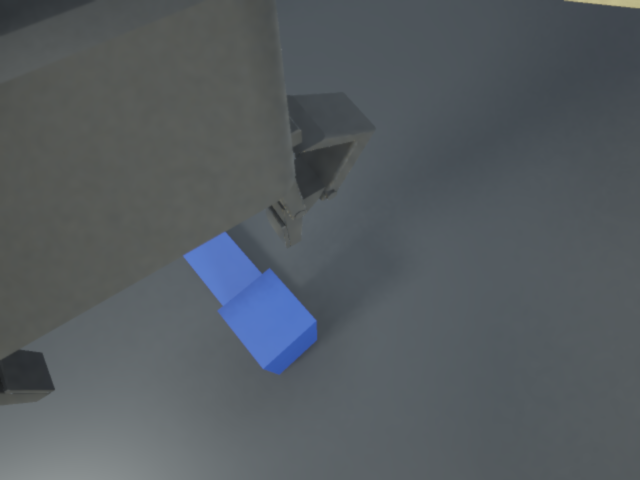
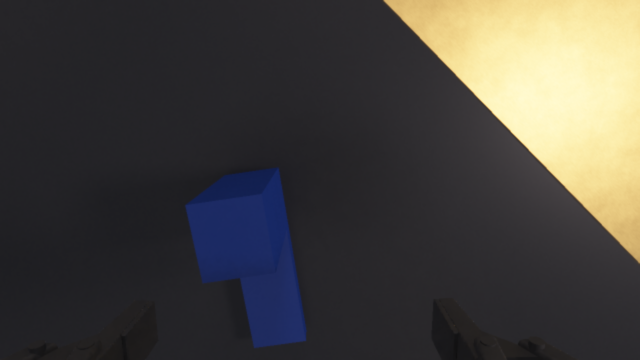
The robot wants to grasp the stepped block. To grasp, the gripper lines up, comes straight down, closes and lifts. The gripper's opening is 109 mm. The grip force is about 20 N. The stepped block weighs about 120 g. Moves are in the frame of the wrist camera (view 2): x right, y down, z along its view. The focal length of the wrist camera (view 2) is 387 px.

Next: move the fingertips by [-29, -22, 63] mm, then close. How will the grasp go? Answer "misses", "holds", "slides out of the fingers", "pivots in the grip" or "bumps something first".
holds

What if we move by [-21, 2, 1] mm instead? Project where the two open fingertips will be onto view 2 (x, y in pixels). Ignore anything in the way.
[105, 325] and [379, 323]

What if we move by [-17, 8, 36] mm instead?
[153, 310] and [376, 308]

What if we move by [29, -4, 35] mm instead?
[247, 285] and [471, 284]

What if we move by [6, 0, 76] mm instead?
[220, 273] and [404, 272]

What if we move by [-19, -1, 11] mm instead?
[121, 309] and [378, 307]

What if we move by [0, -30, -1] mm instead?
[155, 246] and [432, 244]

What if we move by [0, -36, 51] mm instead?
[197, 217] and [404, 216]
